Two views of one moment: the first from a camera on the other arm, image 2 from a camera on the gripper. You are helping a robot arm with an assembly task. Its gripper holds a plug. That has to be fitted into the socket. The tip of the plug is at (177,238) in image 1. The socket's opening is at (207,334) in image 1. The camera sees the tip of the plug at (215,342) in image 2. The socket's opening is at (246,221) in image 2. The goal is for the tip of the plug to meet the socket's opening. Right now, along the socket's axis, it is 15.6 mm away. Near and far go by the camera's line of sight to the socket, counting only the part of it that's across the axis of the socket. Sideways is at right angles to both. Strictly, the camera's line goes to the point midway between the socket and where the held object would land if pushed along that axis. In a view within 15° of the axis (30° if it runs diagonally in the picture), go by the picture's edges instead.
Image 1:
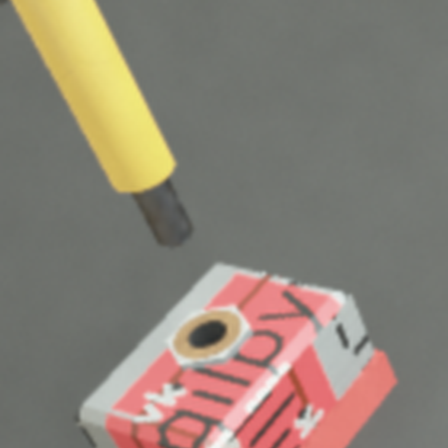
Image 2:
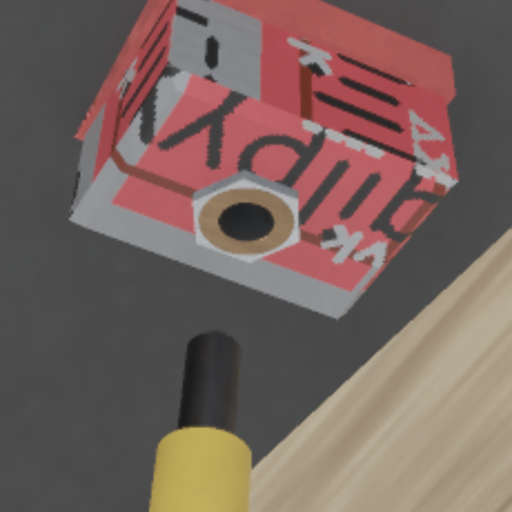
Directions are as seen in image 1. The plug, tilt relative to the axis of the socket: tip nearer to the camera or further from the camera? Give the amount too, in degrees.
3.1° nearer
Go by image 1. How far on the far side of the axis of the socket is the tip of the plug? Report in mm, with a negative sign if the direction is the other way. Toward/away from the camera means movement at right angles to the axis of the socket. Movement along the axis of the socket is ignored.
1.8
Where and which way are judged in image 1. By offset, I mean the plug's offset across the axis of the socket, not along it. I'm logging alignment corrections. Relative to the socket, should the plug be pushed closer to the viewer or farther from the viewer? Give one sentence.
It should be pushed closer to the viewer.
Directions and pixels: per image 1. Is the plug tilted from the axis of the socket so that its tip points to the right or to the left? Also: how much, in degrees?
0.9° right
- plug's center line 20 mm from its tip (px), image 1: (113,115)
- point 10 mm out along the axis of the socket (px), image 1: (181,282)
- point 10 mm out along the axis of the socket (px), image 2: (244,301)
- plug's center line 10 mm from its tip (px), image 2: (205,444)
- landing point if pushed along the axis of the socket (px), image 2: (221,213)
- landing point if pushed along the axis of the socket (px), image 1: (219,321)
